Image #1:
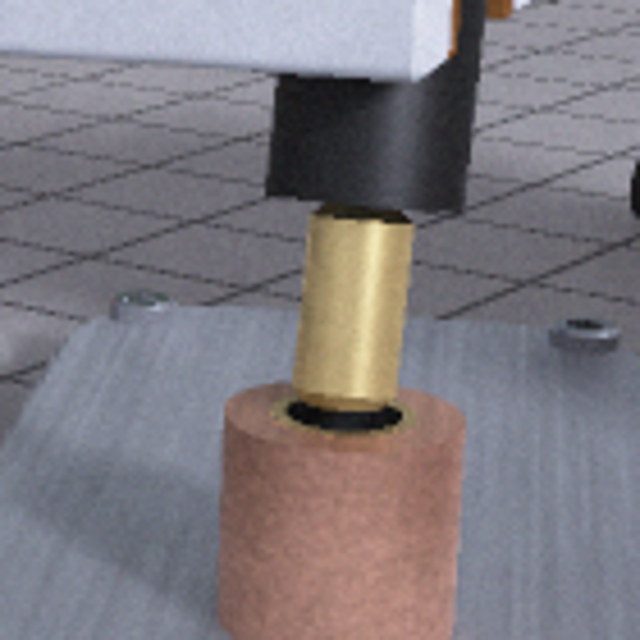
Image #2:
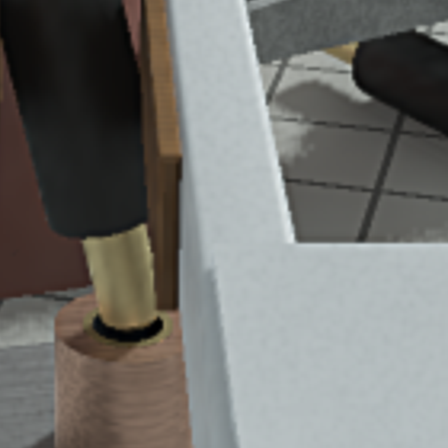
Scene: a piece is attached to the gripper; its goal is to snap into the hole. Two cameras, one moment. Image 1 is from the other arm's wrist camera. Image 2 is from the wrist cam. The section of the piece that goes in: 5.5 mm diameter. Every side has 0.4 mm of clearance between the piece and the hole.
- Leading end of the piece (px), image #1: (341,407)
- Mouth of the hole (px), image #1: (343,414)
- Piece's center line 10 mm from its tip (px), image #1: (361,223)
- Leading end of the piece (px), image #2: (134,318)
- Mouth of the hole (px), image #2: (127,324)
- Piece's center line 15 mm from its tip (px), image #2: (97,166)
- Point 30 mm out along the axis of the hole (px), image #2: (132,2)
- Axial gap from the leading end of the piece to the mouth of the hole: 0.0006 m
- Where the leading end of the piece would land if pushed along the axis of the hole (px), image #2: (134,324)
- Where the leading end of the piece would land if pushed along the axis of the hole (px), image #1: (341,417)
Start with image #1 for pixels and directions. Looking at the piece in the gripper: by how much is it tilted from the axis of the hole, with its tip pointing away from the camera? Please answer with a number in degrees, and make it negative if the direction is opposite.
-12
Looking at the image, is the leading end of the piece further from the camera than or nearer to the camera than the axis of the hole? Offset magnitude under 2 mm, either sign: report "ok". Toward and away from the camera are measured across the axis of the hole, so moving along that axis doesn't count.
ok
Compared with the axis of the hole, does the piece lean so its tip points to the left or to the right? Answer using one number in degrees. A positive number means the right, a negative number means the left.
-3
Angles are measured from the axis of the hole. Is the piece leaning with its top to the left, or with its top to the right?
Top to the right
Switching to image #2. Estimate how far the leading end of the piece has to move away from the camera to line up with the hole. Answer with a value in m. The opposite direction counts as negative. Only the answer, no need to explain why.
-0.0001
